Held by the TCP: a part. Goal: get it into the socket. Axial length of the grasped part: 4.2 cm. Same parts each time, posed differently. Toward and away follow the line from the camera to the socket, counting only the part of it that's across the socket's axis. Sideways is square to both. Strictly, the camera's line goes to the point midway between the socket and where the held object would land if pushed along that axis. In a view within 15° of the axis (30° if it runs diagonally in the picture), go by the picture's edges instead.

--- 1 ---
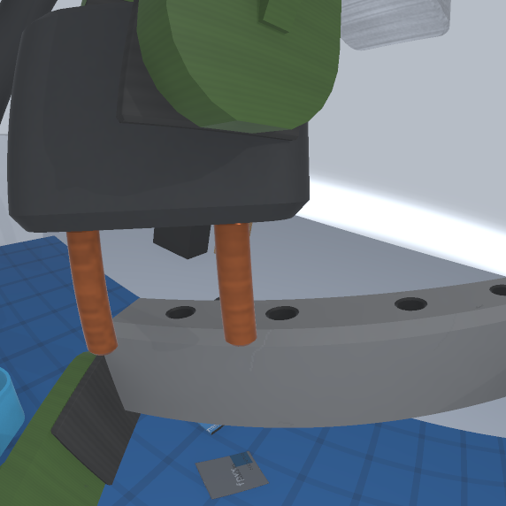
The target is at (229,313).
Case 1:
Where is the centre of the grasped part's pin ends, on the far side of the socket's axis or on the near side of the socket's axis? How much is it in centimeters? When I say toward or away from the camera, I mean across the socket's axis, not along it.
1.4 cm to the near side
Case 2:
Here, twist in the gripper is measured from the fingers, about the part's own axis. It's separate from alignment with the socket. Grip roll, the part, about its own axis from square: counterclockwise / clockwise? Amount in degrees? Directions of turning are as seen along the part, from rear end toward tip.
32° clockwise
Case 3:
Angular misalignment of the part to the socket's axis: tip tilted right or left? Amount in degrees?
3° left
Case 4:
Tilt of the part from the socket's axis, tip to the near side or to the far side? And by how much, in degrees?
1° to the near side
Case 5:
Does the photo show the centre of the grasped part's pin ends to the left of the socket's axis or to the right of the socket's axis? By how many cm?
1.0 cm left
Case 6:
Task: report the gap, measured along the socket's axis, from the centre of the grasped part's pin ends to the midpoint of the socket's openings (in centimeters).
0.3

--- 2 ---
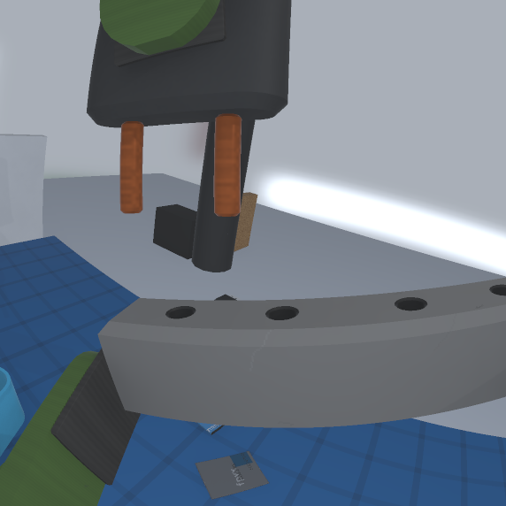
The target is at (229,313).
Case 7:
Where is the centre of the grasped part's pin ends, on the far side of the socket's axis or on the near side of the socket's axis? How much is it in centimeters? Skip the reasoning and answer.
0.3 cm to the far side
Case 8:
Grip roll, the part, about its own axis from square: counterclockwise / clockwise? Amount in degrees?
4° clockwise
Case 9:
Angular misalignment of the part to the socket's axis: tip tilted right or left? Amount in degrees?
4° left
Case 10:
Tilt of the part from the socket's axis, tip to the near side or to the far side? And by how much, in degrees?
1° to the near side
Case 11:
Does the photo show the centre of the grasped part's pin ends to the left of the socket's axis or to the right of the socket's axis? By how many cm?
0.7 cm left
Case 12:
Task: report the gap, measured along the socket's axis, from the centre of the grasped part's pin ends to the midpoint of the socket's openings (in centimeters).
1.8

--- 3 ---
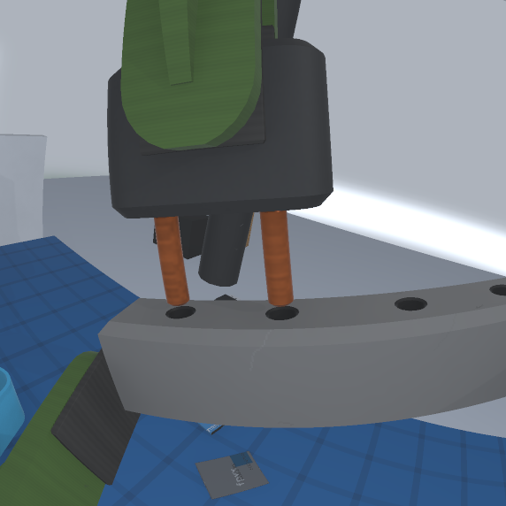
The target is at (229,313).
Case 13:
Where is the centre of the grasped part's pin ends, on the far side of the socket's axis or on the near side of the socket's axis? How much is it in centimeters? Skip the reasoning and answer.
0.0 cm
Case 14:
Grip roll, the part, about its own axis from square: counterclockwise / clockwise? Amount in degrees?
0°
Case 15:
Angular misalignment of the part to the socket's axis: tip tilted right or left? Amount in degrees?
0°
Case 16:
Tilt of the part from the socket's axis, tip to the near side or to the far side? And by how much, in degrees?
0°
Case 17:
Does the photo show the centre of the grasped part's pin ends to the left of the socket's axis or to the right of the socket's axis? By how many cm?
0.0 cm
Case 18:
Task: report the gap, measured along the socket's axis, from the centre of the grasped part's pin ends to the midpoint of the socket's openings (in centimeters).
0.2

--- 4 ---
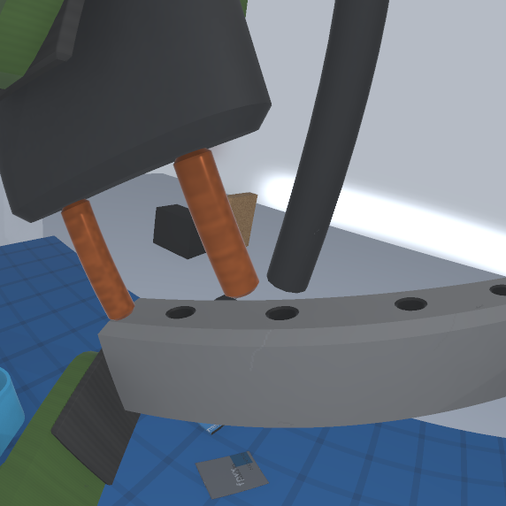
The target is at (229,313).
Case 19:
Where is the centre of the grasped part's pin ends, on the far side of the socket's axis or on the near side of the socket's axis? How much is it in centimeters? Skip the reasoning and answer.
1.4 cm to the near side
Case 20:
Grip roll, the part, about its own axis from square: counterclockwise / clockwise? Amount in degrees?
13° counterclockwise
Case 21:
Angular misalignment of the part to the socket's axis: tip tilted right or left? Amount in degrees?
15° right
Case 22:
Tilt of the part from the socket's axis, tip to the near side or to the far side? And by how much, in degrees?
1° to the far side
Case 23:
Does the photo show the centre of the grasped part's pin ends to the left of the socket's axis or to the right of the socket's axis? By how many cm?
0.8 cm left
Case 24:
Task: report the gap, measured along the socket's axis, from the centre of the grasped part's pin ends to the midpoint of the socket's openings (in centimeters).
0.9

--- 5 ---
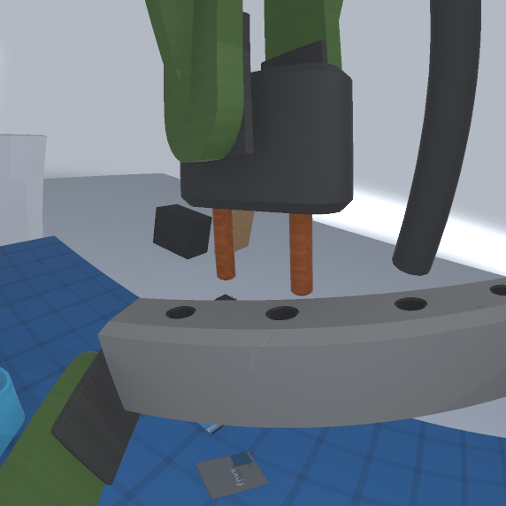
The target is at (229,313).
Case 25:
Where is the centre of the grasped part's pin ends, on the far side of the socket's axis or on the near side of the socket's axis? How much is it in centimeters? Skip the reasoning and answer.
1.1 cm to the far side
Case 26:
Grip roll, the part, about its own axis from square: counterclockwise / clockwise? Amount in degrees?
15° counterclockwise
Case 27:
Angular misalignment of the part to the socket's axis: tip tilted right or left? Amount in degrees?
3° left
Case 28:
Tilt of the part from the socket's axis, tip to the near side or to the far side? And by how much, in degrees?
1° to the far side
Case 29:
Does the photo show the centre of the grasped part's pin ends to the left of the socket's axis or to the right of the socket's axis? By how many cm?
0.7 cm right
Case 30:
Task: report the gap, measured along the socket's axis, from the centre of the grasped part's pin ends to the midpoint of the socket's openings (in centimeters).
0.1

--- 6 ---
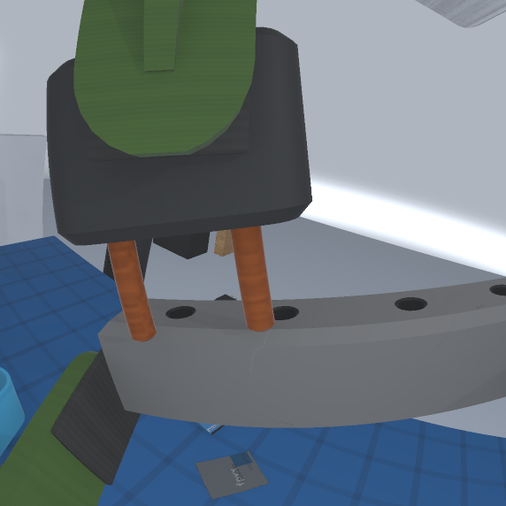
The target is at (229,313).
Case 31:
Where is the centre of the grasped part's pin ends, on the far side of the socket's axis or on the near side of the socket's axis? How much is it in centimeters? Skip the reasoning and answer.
0.7 cm to the near side
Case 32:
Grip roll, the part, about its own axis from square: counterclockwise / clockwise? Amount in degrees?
7° clockwise
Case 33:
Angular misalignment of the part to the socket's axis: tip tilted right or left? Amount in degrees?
2° right
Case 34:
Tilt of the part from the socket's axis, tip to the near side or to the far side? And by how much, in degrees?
0°
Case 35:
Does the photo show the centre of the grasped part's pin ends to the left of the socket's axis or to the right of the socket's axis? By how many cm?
0.5 cm left
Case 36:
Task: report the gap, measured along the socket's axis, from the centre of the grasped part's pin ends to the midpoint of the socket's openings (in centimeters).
0.1

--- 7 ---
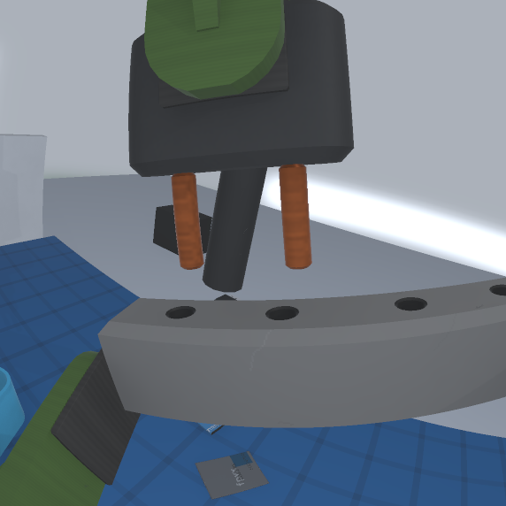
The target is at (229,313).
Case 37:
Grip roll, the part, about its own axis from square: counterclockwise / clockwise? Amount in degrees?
4° clockwise
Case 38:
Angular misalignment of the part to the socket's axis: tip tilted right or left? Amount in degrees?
0°
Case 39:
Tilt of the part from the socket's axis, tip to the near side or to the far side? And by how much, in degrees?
1° to the near side
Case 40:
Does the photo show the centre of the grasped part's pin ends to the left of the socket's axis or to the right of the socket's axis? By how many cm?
0.3 cm right
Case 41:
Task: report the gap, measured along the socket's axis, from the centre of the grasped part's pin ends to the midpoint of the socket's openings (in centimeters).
0.8

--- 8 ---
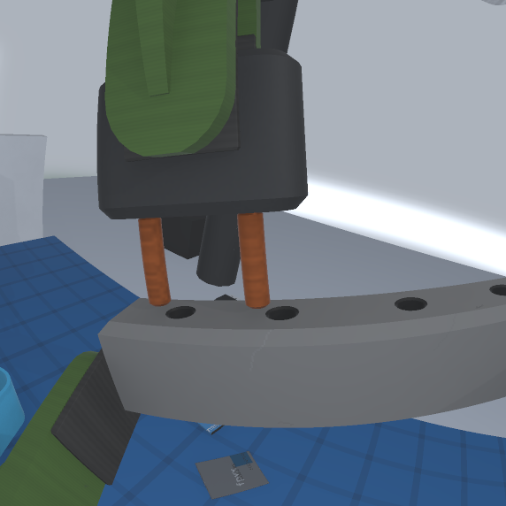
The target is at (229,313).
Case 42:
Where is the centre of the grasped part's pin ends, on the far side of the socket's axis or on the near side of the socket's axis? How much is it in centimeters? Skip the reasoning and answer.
0.2 cm to the far side
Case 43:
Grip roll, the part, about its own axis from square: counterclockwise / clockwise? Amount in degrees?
0°
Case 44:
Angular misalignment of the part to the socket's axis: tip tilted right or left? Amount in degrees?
1° left
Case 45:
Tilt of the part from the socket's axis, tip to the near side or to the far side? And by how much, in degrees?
3° to the near side
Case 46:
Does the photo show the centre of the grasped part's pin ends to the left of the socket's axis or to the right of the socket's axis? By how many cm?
0.4 cm left
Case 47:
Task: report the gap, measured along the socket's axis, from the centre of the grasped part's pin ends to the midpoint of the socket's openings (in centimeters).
0.1
